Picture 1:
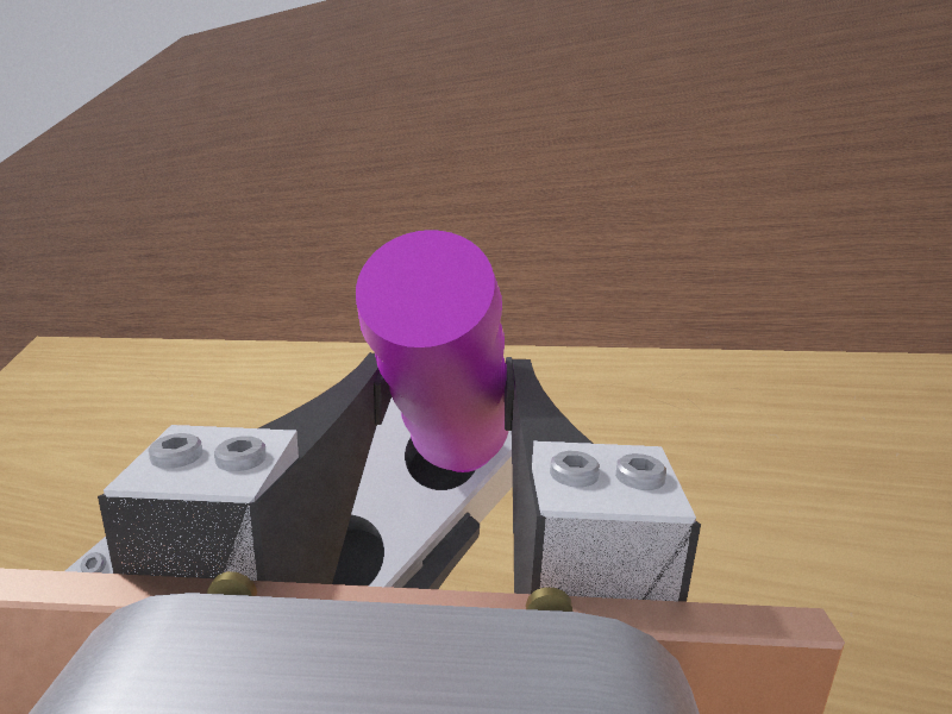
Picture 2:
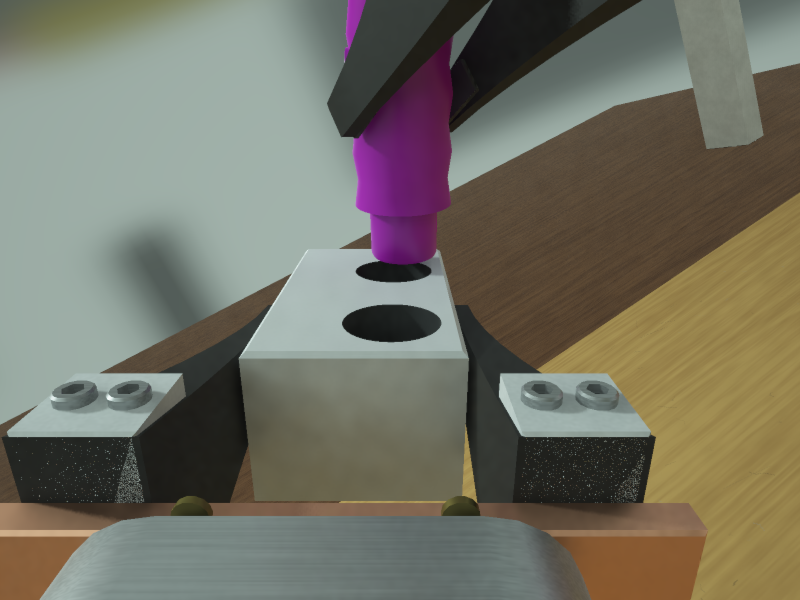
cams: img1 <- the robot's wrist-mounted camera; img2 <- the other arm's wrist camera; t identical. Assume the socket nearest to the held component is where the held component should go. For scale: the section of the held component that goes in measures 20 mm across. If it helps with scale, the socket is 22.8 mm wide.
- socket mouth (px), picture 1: [442, 454]
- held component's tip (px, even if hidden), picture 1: [464, 440]
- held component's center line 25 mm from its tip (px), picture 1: [456, 408]
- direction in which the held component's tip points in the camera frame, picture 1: [0.07, 0.46, 0.88]
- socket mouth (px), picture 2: [393, 270]
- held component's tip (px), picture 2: [404, 253]
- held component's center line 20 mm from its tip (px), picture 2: [402, 188]
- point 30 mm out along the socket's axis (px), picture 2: [393, 168]
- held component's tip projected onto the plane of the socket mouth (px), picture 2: [404, 264]
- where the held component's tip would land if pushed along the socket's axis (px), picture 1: [464, 445]
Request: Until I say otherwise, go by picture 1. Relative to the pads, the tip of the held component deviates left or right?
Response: right
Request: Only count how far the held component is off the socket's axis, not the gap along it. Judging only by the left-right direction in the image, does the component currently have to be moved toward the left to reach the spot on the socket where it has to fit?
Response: Yes
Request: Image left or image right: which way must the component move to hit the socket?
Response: Image left
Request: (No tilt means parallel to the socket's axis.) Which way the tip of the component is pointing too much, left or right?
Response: It points too much to the right.
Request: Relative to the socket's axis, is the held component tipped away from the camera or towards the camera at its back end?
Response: towards
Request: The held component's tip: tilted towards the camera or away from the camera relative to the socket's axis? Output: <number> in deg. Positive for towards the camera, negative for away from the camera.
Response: -3
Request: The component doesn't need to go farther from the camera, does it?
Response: No, it doesn't.
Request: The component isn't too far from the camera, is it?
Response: Yes, it is.
